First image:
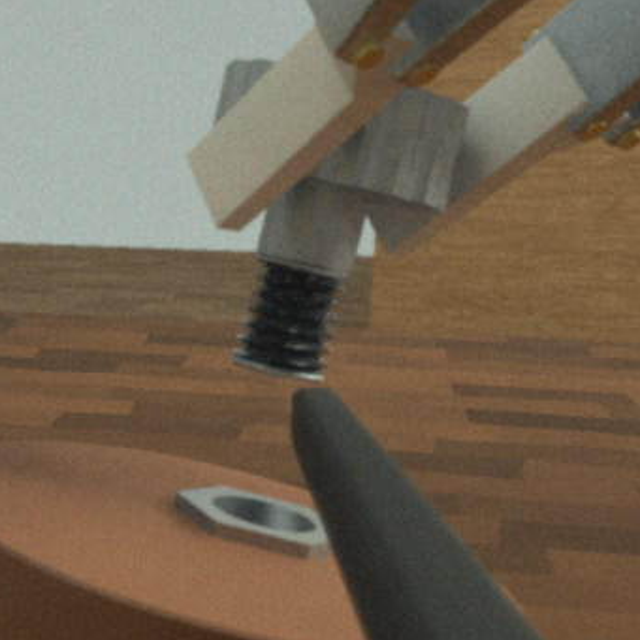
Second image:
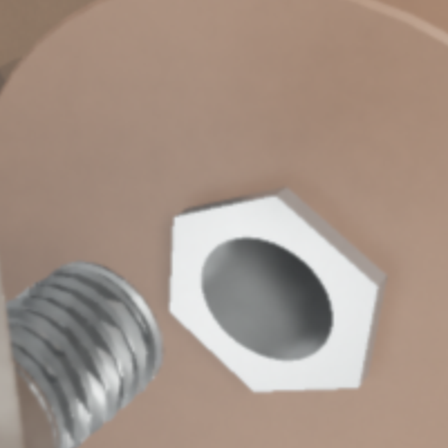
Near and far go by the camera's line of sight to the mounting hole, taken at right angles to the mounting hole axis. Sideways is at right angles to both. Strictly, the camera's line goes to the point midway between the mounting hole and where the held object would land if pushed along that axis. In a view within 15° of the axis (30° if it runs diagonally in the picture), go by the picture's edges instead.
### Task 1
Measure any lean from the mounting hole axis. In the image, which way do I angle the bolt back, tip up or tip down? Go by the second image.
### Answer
Tip up
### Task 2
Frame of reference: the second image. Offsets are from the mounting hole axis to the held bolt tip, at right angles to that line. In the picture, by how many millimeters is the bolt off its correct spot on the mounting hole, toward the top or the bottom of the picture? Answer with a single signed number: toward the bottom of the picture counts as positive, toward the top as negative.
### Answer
-12.6 mm
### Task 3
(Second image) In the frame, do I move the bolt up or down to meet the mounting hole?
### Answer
down
